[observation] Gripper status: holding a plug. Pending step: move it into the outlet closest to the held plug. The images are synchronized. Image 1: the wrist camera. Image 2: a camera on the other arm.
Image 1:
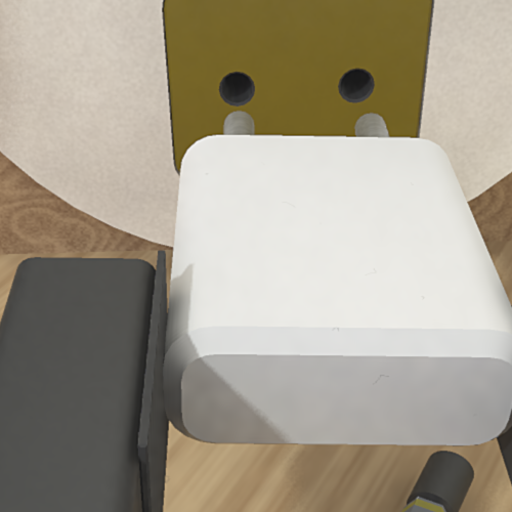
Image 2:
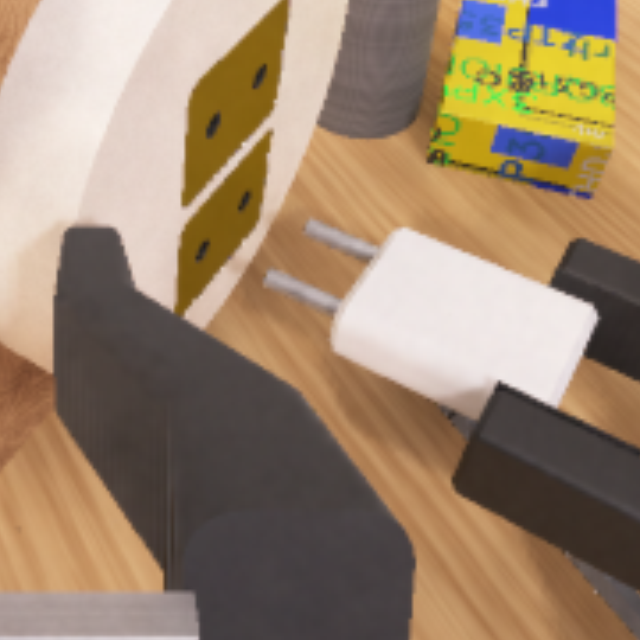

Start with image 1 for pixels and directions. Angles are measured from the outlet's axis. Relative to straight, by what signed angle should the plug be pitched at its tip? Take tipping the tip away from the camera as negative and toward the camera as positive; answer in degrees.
+2°
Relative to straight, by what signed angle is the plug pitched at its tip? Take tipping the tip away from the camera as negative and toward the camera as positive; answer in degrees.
-2°
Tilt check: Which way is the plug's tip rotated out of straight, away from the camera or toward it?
The tip is rotated 2° away from the camera.
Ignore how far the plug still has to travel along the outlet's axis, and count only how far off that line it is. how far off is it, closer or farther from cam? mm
closer, 1 mm
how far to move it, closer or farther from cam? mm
farther, 1 mm
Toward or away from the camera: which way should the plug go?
Away from the camera
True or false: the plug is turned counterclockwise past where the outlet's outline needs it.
False
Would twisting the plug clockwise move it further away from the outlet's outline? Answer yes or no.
Yes
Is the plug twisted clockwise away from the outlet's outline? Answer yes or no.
Yes
